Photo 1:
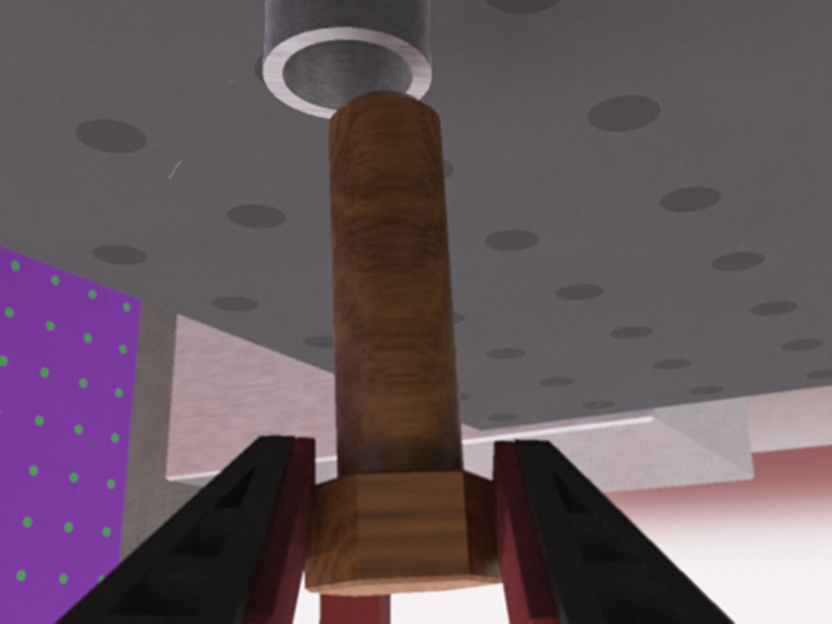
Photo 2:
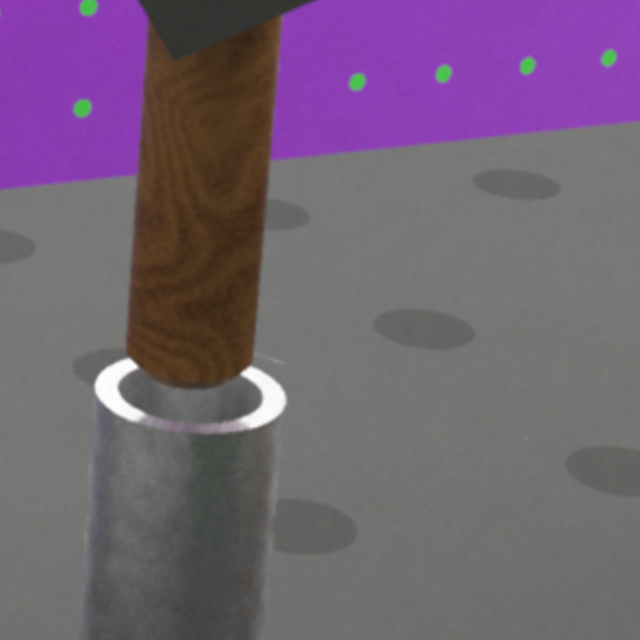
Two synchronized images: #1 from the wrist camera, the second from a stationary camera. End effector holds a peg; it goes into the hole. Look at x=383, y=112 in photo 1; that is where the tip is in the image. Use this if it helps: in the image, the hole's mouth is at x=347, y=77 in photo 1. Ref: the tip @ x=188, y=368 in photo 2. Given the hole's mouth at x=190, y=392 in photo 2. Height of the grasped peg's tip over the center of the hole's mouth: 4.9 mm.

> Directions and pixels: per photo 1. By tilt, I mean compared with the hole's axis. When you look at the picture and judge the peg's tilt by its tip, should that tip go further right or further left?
The tip should go further right.
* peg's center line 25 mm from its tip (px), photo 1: x=392, y=297
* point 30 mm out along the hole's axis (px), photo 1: x=344, y=298
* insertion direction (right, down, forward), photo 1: [-0.01, -0.95, 0.32]
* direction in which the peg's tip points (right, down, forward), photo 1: [-0.05, -0.94, 0.32]
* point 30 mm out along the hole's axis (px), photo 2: x=209, y=142
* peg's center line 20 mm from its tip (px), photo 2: x=200, y=203
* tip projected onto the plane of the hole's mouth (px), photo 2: x=185, y=408
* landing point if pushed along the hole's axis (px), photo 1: x=383, y=78
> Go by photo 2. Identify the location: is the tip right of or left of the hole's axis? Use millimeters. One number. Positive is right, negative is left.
0
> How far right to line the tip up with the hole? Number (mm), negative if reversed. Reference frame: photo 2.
0
